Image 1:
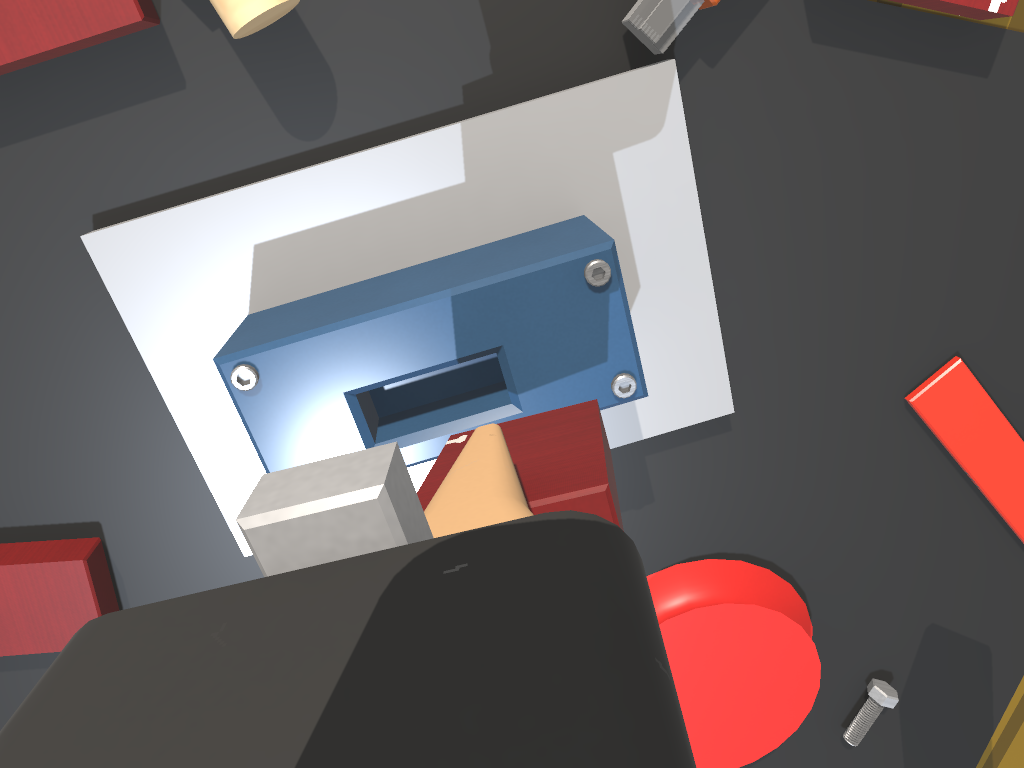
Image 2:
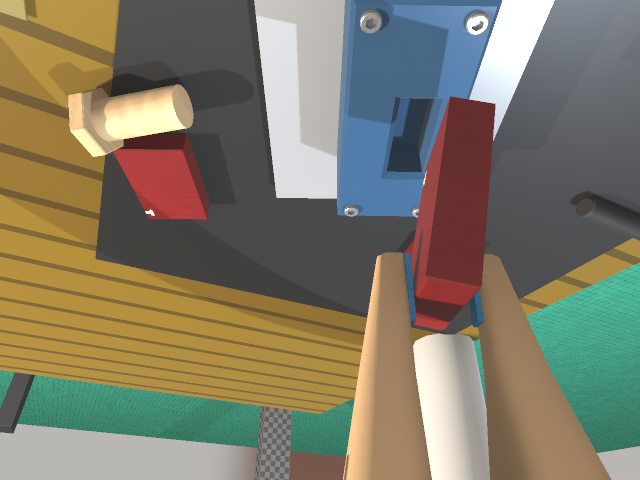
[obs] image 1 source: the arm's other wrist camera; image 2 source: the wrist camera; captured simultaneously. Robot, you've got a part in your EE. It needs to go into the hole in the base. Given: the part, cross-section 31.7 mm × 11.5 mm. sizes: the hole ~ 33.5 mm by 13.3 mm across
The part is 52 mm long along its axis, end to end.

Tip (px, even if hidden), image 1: [530, 442]
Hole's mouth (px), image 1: [434, 402]
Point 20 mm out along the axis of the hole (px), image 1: [435, 441]
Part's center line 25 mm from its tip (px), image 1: [522, 482]
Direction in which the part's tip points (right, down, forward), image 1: [0.08, -0.21, 0.97]
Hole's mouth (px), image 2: [412, 142]
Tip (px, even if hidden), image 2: [456, 138]
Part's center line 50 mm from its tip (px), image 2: [436, 300]
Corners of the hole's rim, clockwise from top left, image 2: [401, 102], [443, 102], [422, 176], [387, 175]
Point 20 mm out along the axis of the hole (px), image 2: [419, 186]
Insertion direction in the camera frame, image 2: [0.01, -0.83, 0.56]
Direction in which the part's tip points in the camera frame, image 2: [0.23, -0.87, 0.44]
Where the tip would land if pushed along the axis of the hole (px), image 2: [447, 98]
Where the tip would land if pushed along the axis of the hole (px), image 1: [520, 408]
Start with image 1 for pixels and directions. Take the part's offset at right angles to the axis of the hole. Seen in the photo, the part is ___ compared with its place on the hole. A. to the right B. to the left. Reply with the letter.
A
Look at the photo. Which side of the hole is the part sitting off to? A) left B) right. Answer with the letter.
B
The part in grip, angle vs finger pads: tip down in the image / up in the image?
Down
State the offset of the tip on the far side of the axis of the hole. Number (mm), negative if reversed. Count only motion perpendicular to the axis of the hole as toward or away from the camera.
4.7
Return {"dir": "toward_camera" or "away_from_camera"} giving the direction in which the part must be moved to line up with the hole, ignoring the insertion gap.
{"dir": "toward_camera"}
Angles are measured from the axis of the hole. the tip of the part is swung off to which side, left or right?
right
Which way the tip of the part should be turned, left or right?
It should be turned to the left.
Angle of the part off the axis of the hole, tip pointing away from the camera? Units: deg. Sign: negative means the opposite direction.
11.2
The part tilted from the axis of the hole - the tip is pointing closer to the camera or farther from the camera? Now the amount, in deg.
Farther, 11.2°
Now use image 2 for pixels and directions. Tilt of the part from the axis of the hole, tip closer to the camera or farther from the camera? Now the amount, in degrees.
Closer, 3.2°
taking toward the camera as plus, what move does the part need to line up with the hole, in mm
-15.0 mm
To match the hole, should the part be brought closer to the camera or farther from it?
Farther
